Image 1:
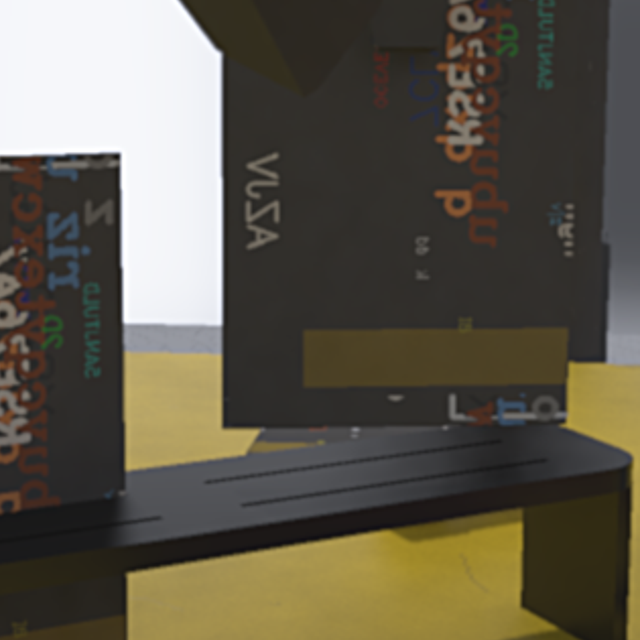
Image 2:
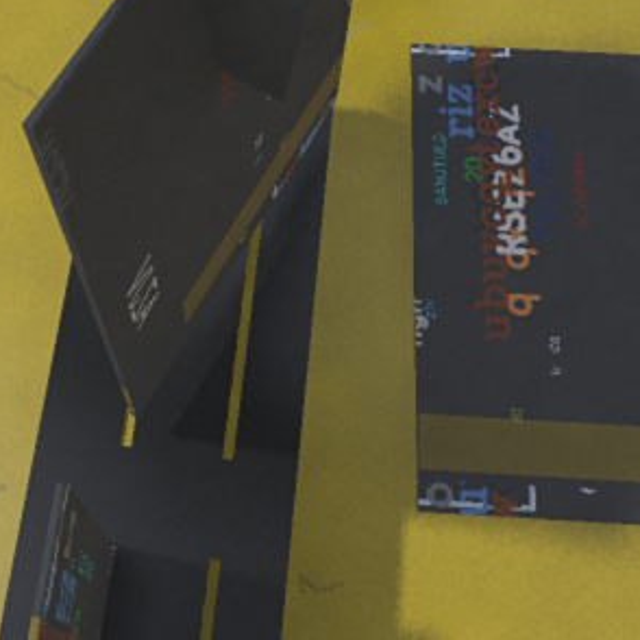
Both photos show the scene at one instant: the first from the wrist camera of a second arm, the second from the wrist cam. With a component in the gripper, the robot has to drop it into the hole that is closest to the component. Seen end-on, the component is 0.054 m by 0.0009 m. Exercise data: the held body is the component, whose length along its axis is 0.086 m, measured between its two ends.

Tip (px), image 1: (397, 426)
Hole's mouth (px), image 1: (402, 481)
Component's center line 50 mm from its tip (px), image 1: (400, 105)
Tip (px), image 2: (240, 248)
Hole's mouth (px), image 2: (251, 267)
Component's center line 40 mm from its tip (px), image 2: (240, 119)
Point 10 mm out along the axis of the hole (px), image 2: (252, 244)
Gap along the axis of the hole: 8.5 mm
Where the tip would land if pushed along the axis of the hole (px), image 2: (239, 268)
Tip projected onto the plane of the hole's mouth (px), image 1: (396, 479)
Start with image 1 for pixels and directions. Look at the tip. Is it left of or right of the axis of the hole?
Left
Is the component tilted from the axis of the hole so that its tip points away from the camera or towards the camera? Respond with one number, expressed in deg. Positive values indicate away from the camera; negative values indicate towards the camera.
-1
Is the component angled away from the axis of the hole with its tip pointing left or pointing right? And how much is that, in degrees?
0°
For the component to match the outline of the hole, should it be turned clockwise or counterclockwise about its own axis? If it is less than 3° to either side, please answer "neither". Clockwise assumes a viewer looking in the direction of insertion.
Counterclockwise
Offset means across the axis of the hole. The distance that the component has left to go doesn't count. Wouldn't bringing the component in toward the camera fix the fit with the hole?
Yes
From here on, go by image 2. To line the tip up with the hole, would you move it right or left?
Right
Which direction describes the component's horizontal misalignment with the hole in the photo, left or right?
Left
